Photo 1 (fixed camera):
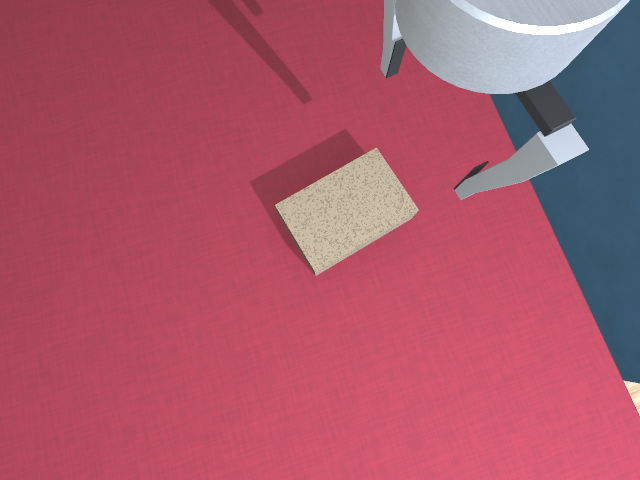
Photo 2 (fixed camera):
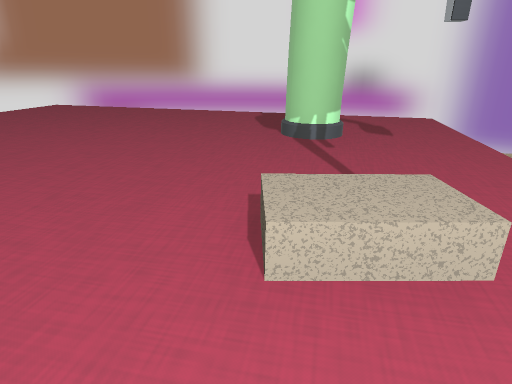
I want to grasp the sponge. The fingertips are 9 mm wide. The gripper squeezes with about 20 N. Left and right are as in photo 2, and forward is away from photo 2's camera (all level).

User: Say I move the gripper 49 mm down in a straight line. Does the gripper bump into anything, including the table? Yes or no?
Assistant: No
